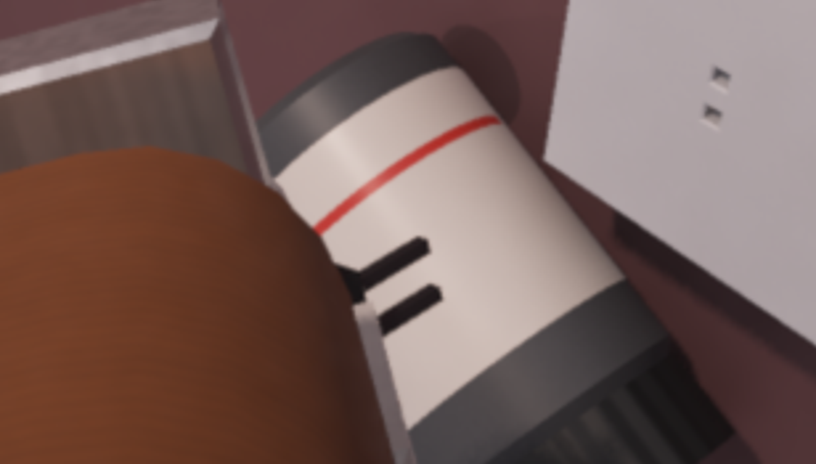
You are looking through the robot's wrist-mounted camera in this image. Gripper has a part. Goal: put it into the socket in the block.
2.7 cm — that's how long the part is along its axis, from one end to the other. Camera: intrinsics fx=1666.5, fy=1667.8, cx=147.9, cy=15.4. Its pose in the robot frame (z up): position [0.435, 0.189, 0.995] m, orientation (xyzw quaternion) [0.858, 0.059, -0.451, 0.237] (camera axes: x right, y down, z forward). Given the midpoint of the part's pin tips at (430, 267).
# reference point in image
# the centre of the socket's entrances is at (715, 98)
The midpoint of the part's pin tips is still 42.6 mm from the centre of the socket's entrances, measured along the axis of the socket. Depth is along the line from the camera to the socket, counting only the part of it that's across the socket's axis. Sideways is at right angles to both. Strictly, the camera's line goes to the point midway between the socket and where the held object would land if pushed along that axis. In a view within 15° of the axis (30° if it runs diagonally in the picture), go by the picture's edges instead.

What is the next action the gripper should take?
Twist the part 24 deg clockwise, as seen from its back end. Then guide it straight in.

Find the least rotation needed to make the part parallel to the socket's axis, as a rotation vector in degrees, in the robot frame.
[-1, 0, 0]

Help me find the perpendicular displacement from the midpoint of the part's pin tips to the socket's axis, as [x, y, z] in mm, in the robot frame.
[-0.2, 0.0, 0.0]

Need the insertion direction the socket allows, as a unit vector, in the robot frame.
[0.00, 0.00, -1.00]

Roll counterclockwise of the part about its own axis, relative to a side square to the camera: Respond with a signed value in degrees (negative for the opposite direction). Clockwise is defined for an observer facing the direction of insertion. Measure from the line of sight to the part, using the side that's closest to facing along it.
-31

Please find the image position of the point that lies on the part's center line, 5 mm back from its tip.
(392, 291)

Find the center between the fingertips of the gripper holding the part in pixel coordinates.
(235, 360)

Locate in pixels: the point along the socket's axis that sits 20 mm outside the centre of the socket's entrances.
(589, 172)

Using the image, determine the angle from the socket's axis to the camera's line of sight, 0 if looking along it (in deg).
46 deg

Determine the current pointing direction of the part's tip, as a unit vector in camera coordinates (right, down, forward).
[0.80, -0.37, 0.47]

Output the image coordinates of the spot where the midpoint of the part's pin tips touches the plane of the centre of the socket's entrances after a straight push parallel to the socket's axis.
(716, 99)
